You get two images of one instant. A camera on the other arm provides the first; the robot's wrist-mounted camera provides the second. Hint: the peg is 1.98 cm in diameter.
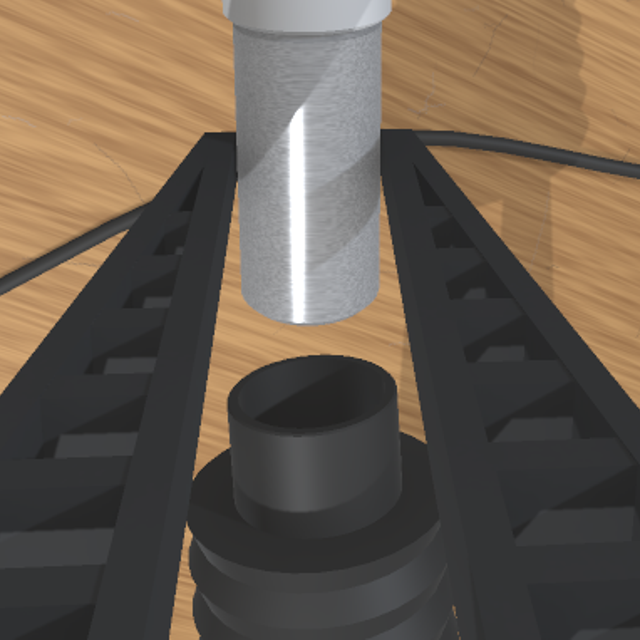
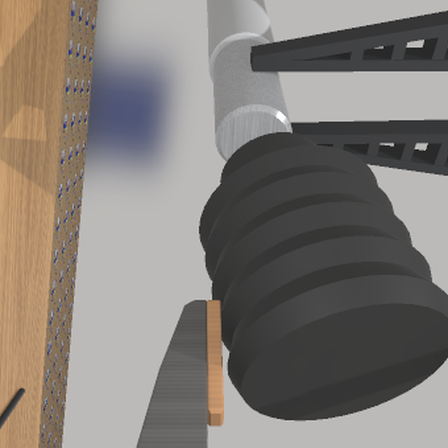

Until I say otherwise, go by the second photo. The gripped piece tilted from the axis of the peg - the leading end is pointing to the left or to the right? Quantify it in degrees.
left, 8.0°

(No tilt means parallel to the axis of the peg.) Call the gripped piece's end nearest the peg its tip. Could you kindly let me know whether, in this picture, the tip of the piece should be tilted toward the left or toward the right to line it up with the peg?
The tip should be tilted toward the right.

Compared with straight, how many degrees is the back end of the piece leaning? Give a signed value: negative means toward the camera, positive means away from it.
+4.7°

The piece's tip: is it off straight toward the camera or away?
Toward, by 4.7°.
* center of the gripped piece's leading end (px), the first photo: [312, 391]
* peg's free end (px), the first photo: [310, 293]
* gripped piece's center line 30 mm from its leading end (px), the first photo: [324, 580]
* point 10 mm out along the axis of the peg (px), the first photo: [311, 353]
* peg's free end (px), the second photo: [254, 141]
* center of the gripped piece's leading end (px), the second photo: [271, 175]
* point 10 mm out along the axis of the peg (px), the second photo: [257, 164]
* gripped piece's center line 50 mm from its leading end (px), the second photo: [346, 365]
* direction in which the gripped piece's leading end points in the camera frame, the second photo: [-0.15, -0.69, 0.70]
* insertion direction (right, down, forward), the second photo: [0.00, -0.66, 0.75]
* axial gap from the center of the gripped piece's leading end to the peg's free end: 14.2 mm
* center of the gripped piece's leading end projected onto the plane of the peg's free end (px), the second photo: [266, 141]
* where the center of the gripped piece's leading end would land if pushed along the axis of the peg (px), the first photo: [311, 304]
